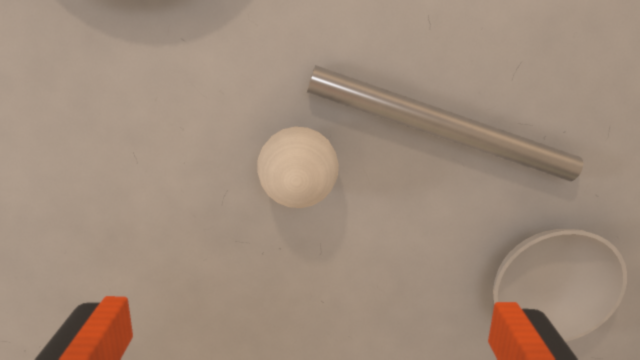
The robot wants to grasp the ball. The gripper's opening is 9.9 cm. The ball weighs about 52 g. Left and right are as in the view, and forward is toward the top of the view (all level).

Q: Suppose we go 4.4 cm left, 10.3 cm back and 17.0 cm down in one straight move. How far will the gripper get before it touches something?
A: All the way
